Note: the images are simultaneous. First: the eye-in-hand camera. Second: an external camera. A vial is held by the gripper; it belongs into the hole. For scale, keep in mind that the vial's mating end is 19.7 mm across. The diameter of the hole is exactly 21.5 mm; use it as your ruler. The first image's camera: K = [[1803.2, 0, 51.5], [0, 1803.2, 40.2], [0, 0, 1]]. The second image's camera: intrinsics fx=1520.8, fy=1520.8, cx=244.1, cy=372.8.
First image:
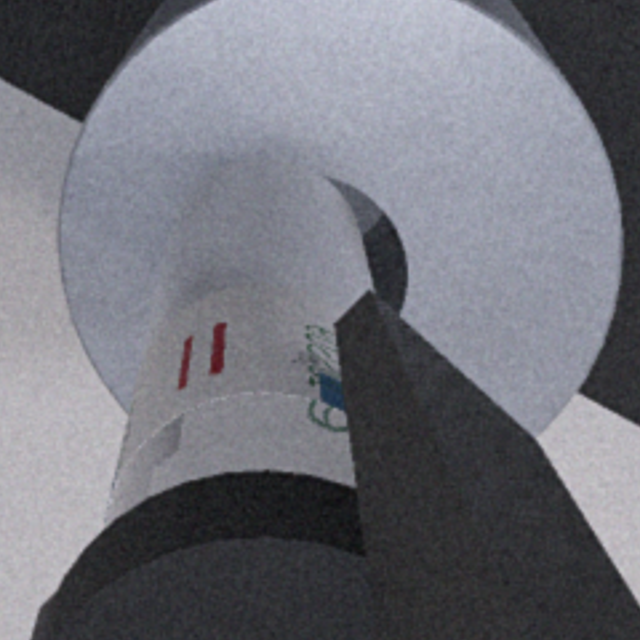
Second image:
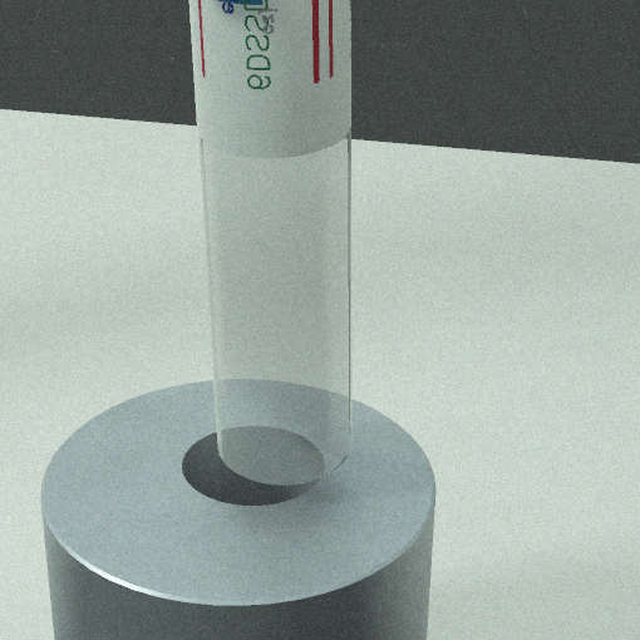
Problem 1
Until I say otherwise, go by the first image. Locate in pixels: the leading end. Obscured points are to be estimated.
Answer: [264, 250]
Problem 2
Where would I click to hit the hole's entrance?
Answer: [303, 274]
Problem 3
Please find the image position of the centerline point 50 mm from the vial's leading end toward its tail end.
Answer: [265, 407]
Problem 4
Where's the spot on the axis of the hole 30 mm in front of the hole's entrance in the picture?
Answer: [298, 371]
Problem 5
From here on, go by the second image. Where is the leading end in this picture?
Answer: [284, 448]
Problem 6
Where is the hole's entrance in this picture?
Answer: [253, 464]
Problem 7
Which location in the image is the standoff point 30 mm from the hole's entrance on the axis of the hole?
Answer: [251, 285]
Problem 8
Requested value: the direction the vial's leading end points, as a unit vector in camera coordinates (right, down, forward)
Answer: [0.04, 0.84, 0.55]
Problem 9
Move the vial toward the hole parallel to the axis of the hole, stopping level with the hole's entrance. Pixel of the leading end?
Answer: [284, 473]
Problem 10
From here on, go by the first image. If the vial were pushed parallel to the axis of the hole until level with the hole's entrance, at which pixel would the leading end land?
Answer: [266, 238]
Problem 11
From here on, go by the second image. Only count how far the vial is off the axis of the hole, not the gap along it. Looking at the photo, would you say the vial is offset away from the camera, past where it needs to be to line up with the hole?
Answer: No
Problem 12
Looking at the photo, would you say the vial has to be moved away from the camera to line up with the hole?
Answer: Yes
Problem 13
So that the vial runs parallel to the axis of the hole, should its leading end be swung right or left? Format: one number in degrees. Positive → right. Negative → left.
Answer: -2
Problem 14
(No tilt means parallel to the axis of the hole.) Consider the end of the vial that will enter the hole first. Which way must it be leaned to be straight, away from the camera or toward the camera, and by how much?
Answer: Toward the camera, 3°
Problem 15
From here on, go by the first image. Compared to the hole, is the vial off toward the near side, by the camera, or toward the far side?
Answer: Toward the near side, 3.3 mm.
